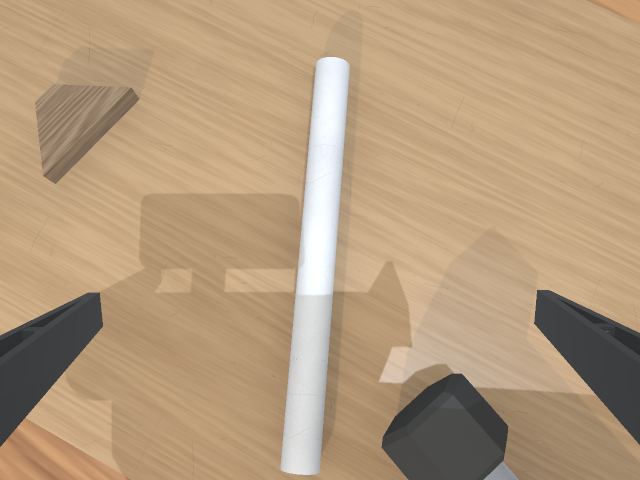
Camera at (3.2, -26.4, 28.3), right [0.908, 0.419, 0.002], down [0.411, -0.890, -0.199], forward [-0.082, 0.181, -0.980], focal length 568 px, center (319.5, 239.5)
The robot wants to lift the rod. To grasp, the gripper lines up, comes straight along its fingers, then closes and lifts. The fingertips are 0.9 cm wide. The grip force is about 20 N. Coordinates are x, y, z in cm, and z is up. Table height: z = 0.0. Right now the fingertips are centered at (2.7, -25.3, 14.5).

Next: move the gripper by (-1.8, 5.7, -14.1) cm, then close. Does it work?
Yes

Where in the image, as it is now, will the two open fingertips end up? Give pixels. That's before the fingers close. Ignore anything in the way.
(229, 213) and (436, 212)

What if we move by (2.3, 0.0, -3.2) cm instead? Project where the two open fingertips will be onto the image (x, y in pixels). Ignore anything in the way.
(211, 351) and (568, 348)

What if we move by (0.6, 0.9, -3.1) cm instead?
(172, 298) and (525, 296)
